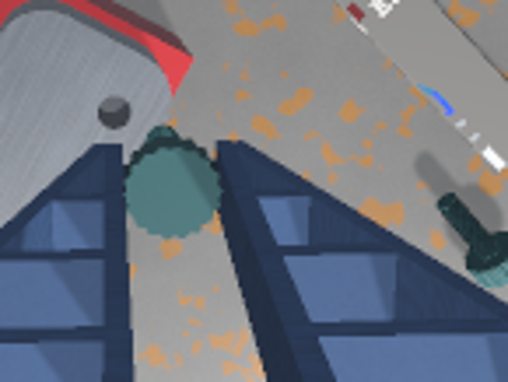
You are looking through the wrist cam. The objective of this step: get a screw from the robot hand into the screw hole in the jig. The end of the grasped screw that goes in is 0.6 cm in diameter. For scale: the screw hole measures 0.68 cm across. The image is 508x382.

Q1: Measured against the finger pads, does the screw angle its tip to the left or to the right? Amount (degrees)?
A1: 0°

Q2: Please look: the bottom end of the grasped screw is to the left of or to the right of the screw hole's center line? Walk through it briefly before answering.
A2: Tip at (162, 140), screw hole at (114, 112)
Gap along the axis ≈ 27.2 mm
Pushed straight in, it lands at (146, 101)
Its miss has a component of 34.0 px to the right
Scale that way ≈ 5.02 px/mm
Offset = 34.0 / 5.02 = 6.8 mm
So: Right

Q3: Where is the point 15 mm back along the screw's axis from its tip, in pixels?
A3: (168, 170)

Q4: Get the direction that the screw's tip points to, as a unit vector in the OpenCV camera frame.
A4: [0.01, -0.26, 0.97]

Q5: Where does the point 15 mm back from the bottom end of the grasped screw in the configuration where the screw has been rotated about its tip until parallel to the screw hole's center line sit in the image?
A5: (174, 168)

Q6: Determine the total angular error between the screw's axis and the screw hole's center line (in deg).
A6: 4
